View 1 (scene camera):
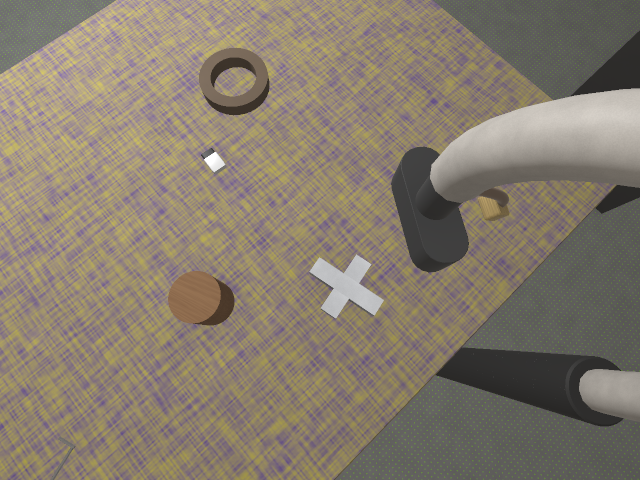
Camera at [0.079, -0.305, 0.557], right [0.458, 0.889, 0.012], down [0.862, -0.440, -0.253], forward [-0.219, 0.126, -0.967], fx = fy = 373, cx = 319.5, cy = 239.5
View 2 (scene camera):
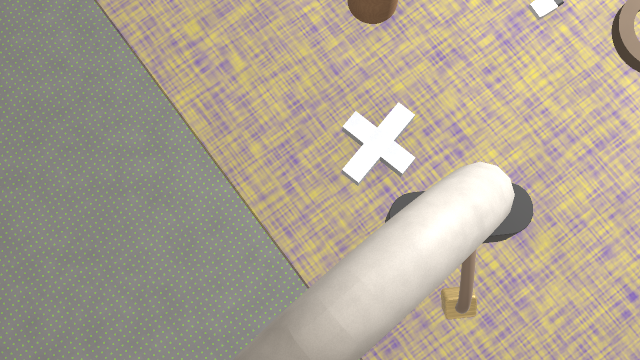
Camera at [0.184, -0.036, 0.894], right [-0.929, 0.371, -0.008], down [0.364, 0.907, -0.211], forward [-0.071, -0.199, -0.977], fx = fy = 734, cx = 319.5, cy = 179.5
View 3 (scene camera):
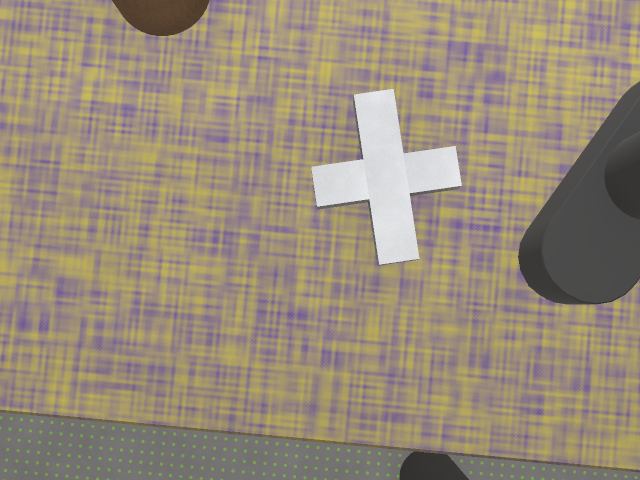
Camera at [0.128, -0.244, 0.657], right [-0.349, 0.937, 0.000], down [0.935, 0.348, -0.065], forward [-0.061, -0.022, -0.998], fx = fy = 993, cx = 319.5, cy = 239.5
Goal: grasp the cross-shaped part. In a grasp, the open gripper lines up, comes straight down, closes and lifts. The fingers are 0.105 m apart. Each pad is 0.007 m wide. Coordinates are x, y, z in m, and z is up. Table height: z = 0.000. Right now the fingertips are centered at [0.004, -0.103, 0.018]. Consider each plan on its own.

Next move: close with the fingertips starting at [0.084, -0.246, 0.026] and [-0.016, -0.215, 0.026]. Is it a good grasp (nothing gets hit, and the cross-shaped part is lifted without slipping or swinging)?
No.

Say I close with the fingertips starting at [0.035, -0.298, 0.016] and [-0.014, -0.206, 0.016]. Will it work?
Yes
